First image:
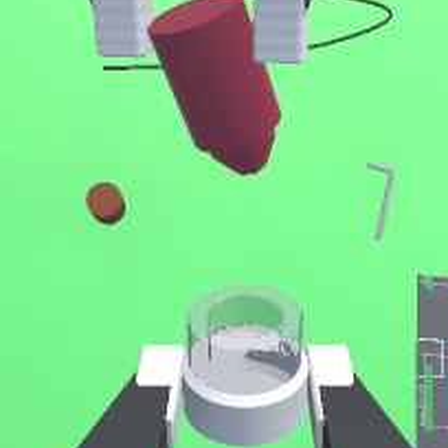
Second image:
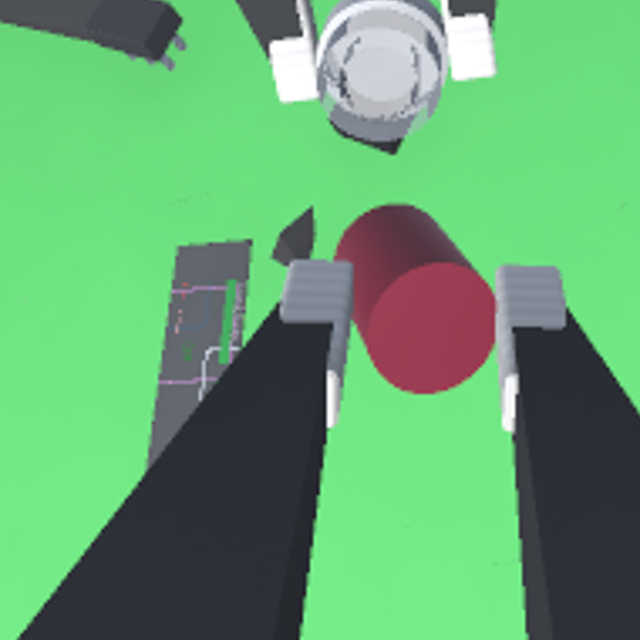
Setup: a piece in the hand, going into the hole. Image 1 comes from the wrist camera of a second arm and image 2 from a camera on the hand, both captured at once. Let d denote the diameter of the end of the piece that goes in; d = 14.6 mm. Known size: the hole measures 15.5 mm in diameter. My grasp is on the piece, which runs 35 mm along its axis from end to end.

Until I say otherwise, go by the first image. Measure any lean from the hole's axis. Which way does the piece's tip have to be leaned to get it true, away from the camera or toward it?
Toward
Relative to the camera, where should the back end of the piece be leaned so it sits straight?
Away from the camera
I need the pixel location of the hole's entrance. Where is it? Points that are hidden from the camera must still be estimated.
(245, 314)
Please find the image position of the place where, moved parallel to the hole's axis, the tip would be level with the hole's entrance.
(250, 272)
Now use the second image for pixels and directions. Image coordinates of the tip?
(378, 239)
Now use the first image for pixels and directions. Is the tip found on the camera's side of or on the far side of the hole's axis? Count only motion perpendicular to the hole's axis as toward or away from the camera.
Far side
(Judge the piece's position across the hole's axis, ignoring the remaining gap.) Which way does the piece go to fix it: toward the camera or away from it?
Toward the camera, 17.2 mm.
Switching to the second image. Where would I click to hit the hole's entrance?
(379, 85)
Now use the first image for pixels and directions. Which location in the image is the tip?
(251, 165)
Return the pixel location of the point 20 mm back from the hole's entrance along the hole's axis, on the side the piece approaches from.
(245, 227)
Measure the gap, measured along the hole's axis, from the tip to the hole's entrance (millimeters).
26.6
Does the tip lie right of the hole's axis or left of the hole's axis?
Right
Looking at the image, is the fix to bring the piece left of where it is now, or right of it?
The fix is to bring it left.
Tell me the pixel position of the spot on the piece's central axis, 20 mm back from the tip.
(220, 83)
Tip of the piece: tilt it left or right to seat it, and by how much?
Left by 18.2°
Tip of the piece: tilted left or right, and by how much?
Right by 18.2°
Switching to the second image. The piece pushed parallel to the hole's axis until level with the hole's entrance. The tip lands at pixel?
(386, 164)
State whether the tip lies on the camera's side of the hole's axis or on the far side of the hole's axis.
Far side
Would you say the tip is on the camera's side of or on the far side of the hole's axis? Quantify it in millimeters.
16.9 mm to the far side
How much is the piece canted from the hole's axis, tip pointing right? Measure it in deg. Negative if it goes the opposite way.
-15.0
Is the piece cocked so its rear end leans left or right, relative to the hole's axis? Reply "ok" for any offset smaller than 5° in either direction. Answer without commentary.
Right
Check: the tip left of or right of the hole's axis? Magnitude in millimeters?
3.4 mm right
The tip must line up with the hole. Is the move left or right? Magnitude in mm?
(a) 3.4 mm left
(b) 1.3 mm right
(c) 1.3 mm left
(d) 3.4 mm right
a
